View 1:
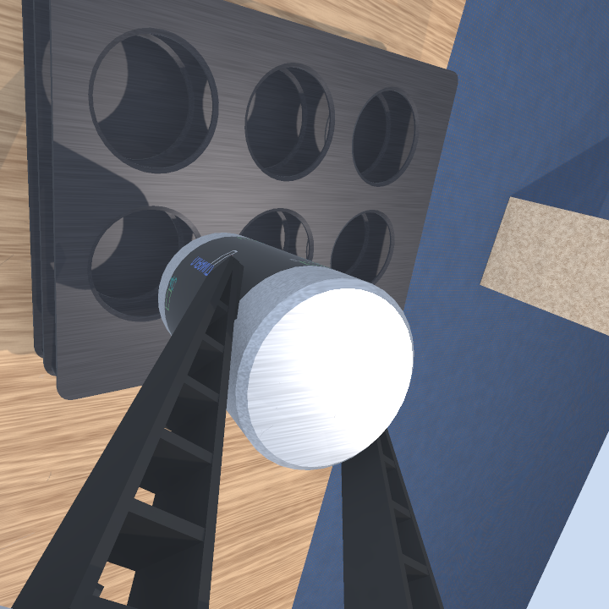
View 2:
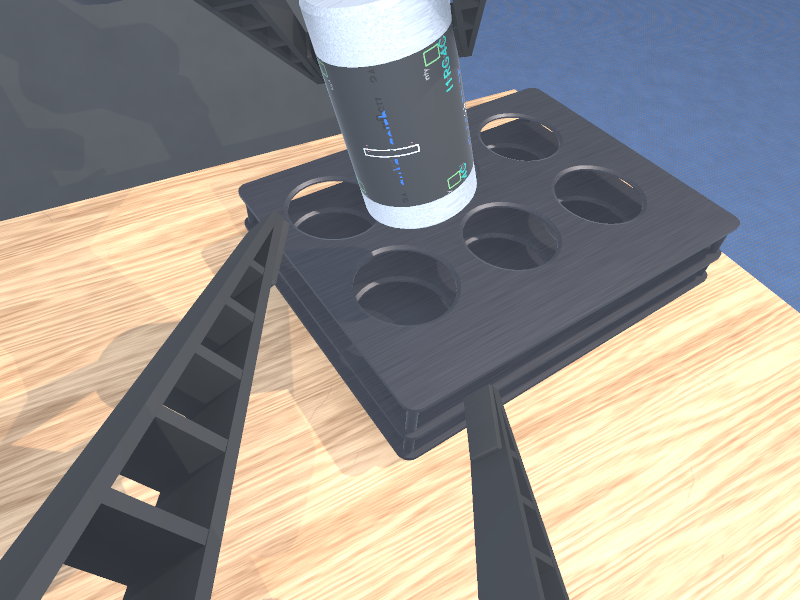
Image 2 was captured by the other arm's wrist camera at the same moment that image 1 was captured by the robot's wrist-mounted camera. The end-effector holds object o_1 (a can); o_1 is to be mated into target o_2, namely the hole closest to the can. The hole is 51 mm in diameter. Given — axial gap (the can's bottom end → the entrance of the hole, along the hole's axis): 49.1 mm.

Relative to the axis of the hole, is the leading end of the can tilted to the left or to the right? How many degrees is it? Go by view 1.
11° right
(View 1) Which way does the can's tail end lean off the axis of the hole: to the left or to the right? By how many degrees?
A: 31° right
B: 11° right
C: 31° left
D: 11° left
D
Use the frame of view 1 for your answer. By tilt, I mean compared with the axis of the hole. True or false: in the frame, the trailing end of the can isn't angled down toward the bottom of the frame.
True
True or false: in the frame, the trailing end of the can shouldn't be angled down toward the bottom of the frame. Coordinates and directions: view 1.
False
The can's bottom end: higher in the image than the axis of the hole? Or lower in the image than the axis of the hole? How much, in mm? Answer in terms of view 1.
2.2 mm higher
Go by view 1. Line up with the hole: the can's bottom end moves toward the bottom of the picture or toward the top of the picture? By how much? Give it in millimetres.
2.2 mm down
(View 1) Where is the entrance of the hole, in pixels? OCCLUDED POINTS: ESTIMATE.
(150,266)
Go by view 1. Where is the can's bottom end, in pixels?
(220,294)
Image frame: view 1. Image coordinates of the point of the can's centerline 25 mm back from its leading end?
(242,310)
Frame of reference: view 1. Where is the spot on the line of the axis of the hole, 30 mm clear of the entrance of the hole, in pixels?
(179,288)
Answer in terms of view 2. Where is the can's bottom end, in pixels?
(421,193)
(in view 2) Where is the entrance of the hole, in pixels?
(405,283)
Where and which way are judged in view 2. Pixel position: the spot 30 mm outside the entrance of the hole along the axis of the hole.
(408,237)
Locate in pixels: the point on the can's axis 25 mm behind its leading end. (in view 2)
(409,145)
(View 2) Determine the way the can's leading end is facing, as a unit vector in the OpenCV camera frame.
[0.21, 0.65, 0.73]
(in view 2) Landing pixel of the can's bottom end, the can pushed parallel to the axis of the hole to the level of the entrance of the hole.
(413,272)
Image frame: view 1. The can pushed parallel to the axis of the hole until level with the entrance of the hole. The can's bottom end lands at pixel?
(167,257)
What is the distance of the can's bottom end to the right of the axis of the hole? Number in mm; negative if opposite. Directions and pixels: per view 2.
3.9
